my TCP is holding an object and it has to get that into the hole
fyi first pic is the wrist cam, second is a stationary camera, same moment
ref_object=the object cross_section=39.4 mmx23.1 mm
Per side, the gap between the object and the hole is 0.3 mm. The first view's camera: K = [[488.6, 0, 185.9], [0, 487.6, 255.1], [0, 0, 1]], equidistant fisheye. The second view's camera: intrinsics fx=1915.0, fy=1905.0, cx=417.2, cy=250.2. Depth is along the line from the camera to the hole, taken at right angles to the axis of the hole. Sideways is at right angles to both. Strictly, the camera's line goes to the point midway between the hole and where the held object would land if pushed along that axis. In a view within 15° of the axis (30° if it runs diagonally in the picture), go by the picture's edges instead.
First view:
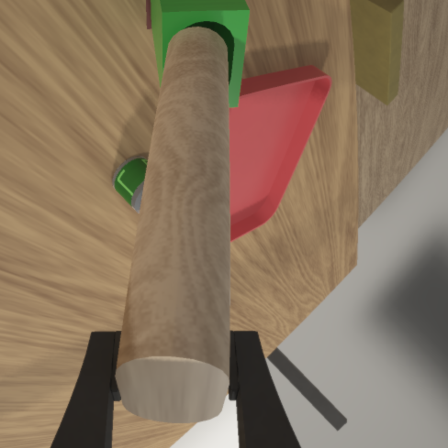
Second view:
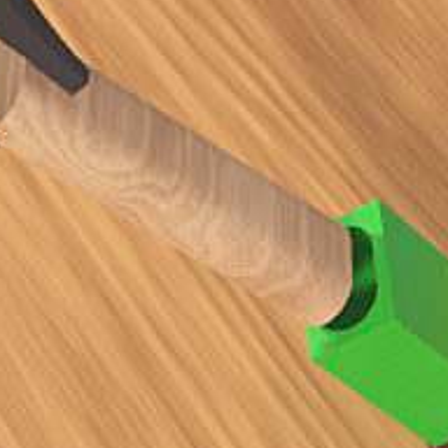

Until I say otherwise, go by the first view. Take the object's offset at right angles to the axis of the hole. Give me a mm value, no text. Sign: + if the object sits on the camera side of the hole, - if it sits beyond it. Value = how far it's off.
1
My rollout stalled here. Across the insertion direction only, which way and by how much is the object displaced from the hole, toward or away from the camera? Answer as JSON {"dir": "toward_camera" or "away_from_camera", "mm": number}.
{"dir": "toward_camera", "mm": 1}
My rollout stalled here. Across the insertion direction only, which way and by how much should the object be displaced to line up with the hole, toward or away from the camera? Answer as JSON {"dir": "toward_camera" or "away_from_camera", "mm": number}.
{"dir": "away_from_camera", "mm": 1}
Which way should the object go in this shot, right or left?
It should go right.
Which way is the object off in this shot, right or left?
It's off to the left.
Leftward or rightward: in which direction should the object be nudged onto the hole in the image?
Rightward
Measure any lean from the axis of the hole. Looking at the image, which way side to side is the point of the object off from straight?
Right
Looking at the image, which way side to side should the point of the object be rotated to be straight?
Left
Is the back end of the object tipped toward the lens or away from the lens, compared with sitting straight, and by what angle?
Toward the lens, 7.3°
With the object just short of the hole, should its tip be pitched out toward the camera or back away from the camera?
Out toward the camera
